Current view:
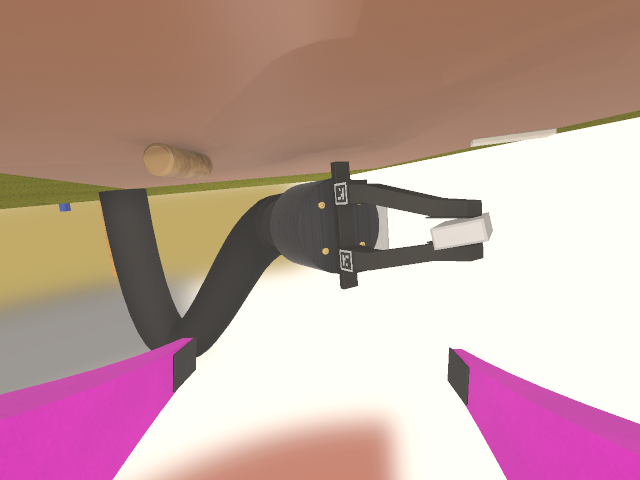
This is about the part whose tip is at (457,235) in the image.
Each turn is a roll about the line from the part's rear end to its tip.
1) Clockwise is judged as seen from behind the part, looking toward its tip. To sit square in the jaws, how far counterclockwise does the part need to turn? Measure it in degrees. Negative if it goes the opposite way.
10

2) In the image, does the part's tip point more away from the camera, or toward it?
toward

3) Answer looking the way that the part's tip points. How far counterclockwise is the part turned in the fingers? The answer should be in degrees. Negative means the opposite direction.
-10
